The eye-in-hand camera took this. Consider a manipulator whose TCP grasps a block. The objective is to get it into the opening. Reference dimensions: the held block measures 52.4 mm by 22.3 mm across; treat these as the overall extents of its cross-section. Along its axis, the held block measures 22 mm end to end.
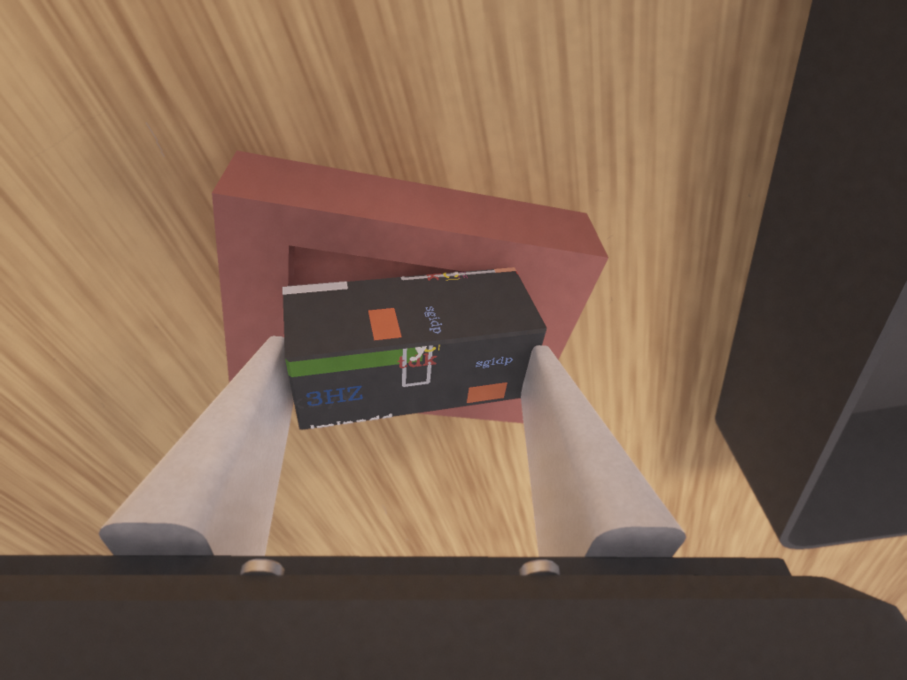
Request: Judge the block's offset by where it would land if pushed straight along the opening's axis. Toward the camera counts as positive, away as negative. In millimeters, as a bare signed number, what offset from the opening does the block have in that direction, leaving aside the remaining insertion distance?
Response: 1.3
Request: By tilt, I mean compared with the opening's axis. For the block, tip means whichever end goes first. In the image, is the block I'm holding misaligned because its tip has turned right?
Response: No
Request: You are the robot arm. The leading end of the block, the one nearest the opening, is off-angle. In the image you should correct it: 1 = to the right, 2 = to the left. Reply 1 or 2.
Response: 1
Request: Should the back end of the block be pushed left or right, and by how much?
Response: Left, 10.8°
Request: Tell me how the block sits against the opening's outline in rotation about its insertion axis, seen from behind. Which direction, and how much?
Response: Counterclockwise, 8.0 degrees
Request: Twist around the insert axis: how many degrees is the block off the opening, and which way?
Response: 8.0°, counterclockwise
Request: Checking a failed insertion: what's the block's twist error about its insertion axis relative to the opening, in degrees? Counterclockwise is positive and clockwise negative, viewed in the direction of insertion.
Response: 8.0°
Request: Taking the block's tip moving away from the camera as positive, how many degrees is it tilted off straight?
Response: -1.8°
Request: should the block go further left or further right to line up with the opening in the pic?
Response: further left
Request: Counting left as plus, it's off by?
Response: -0.7 mm
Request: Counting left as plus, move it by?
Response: 0.7 mm
